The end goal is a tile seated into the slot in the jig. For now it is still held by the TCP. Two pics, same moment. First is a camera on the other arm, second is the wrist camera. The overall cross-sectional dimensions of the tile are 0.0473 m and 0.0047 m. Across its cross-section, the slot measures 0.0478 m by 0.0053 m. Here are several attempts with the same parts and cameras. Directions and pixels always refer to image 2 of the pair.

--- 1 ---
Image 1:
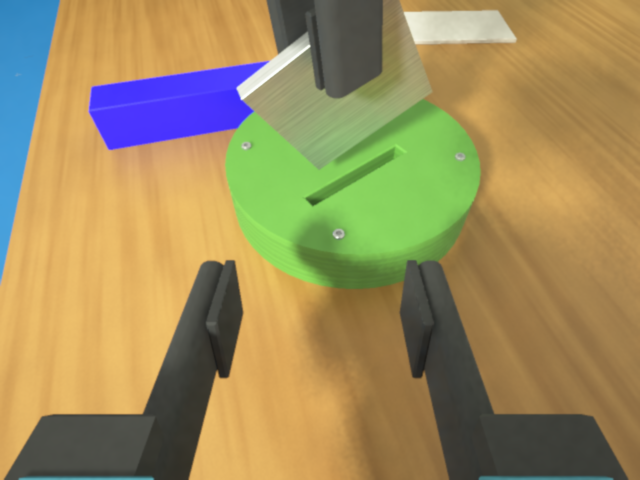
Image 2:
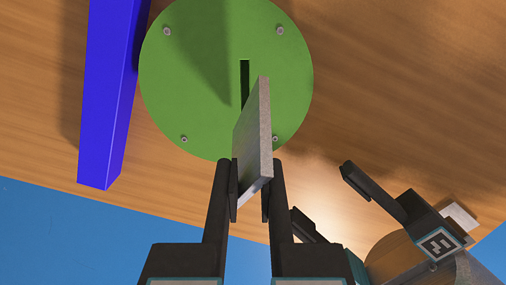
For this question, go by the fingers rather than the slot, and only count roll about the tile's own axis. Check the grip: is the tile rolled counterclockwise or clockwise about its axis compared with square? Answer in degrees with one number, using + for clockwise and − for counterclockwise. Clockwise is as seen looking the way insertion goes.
+18
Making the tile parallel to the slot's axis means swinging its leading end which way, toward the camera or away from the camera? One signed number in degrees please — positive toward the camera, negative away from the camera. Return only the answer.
-33
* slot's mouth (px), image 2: (245, 101)

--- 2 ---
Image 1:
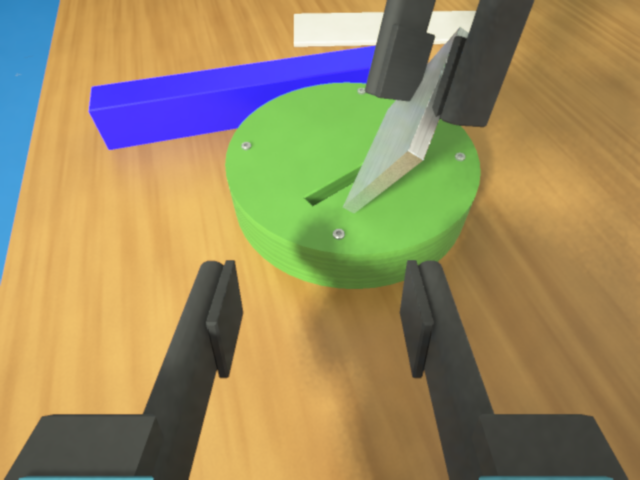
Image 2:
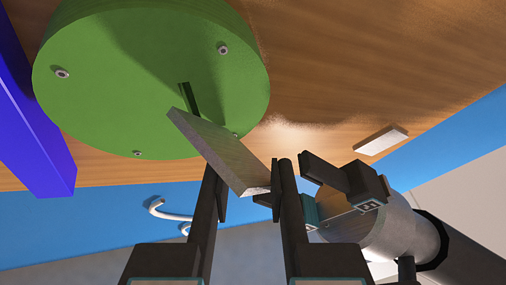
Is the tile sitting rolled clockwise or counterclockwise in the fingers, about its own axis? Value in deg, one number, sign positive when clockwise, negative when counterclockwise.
-31
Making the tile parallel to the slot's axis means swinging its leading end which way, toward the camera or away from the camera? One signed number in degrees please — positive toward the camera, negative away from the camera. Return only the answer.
+5
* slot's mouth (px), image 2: (194, 115)

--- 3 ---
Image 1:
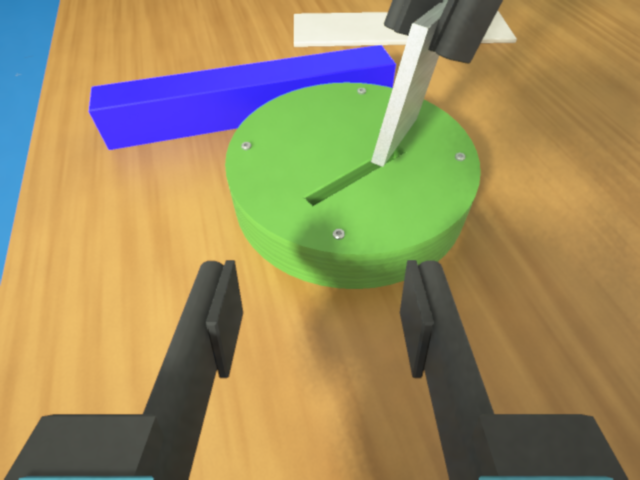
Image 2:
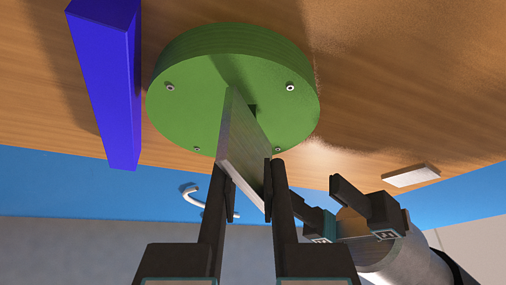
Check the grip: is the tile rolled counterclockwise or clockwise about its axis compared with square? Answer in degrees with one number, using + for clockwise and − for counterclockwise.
-26
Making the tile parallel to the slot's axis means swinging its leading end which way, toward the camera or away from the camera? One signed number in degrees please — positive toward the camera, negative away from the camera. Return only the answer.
+13
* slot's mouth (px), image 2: (251, 128)
